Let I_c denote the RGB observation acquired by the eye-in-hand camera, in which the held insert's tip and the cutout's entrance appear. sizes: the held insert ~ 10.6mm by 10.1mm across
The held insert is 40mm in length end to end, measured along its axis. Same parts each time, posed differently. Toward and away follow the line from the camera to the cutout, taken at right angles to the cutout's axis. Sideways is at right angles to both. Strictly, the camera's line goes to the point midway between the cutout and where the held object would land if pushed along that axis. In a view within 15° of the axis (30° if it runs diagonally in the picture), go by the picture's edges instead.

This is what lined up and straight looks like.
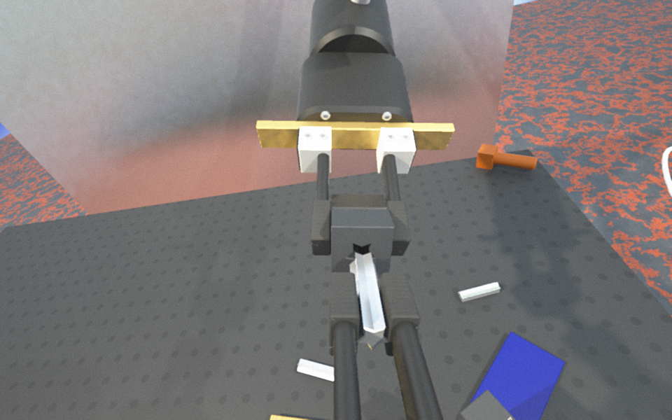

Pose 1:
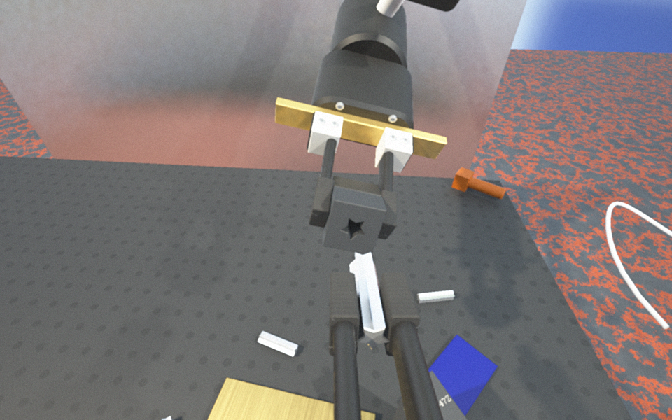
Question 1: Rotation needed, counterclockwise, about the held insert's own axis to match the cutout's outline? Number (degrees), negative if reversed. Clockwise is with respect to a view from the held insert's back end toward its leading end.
-12
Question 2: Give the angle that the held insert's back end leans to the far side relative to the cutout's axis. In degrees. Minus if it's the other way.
0
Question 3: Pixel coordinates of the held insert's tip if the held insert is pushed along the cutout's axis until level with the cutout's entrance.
(357, 227)
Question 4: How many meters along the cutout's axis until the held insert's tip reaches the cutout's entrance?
0.0277 m

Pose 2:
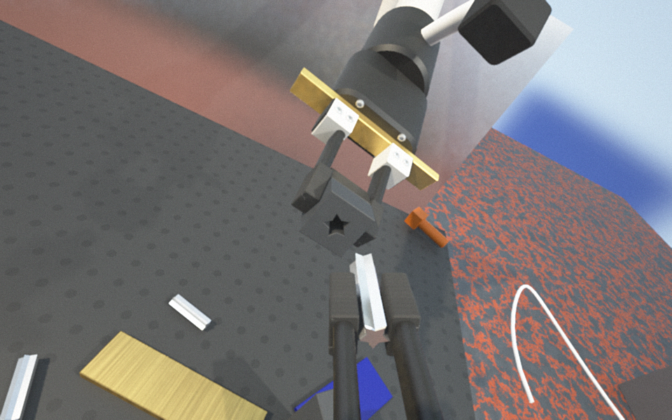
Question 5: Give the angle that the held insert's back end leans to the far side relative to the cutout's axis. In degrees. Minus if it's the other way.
-2
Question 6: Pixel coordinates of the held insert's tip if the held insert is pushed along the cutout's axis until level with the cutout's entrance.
(358, 232)
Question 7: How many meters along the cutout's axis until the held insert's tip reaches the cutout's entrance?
0.0244 m

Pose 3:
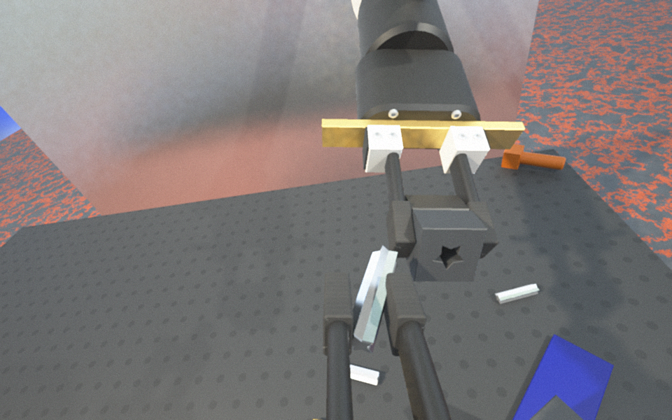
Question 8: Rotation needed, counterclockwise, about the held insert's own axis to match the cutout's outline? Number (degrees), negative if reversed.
17
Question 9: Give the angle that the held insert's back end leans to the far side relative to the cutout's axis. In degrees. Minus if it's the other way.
4
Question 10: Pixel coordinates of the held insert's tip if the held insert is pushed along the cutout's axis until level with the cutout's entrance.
(385, 252)
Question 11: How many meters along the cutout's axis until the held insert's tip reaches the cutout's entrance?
0.0018 m

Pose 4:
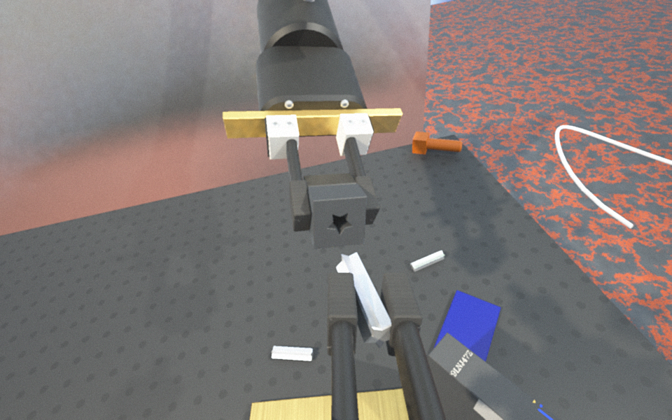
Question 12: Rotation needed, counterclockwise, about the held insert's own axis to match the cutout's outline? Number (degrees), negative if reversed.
0
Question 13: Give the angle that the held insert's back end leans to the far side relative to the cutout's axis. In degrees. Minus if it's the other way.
-1
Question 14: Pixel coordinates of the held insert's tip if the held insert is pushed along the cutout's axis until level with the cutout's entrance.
(334, 229)
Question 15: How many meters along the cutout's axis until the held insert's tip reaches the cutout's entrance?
0.0274 m

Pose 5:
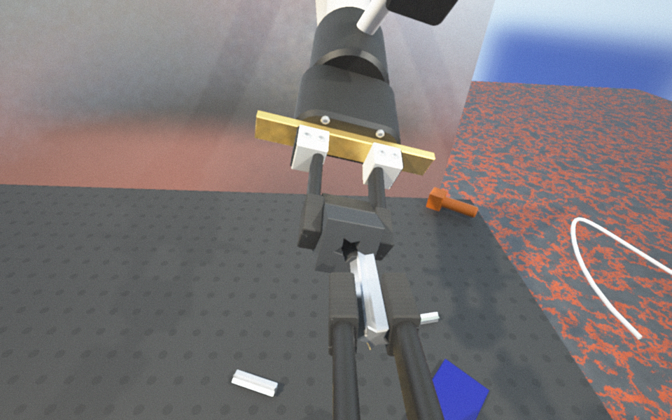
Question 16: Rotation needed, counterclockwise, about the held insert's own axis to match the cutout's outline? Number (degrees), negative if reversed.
-3
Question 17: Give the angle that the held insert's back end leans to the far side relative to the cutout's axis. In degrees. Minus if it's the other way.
2
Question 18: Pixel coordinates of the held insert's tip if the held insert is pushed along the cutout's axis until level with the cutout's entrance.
(358, 247)
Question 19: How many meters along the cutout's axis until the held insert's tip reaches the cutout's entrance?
0.0111 m

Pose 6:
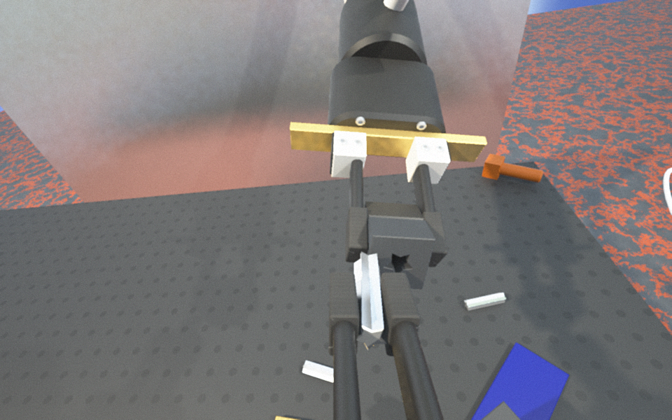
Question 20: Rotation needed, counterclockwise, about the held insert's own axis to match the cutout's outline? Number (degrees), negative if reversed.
2
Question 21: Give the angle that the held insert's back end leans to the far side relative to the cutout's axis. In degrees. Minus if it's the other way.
-1
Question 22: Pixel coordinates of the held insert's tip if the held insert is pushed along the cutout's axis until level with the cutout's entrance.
(366, 257)
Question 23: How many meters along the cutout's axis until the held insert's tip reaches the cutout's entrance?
0.0026 m

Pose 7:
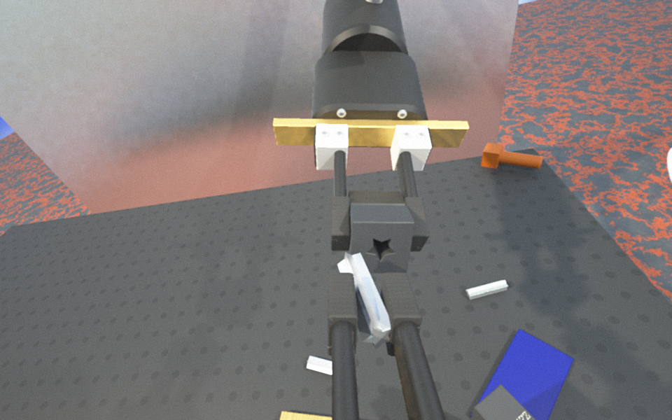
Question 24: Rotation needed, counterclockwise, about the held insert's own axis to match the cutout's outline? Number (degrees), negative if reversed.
10
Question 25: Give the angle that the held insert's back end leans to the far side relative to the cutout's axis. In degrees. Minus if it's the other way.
2
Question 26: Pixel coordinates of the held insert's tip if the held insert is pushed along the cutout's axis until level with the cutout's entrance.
(349, 250)
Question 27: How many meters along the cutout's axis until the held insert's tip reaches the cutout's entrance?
0.0078 m
